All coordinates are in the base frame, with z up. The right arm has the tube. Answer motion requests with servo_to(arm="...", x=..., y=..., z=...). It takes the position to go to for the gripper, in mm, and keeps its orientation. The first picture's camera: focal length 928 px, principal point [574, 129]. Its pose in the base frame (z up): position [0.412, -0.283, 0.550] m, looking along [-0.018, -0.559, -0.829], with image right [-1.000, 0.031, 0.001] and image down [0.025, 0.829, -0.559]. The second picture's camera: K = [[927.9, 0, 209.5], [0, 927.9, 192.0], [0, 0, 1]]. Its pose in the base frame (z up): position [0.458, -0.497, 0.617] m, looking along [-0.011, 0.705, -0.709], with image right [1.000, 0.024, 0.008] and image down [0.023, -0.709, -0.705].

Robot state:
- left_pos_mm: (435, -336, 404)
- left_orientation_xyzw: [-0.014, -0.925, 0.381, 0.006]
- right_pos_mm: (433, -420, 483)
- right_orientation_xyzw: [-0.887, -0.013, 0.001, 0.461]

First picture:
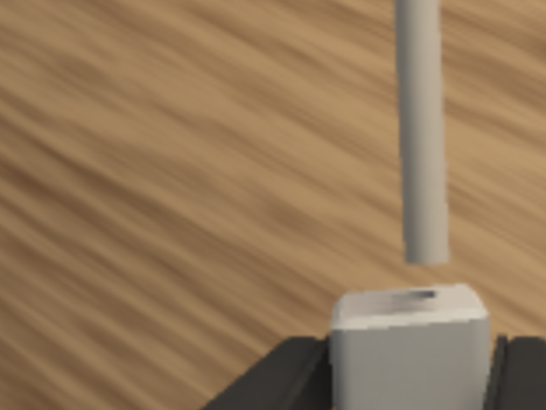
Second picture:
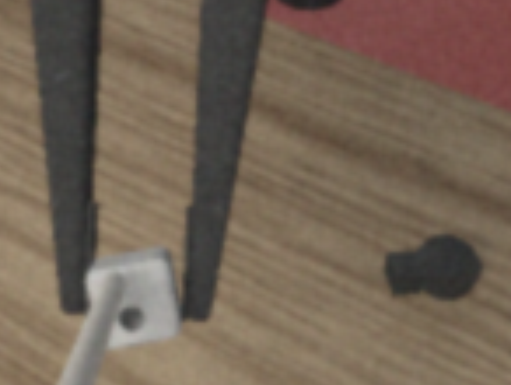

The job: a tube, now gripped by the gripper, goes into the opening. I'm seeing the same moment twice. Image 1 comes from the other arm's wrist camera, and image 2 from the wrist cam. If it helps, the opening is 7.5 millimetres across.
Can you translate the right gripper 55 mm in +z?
servo_to(arm="right", x=433, y=-420, z=538)
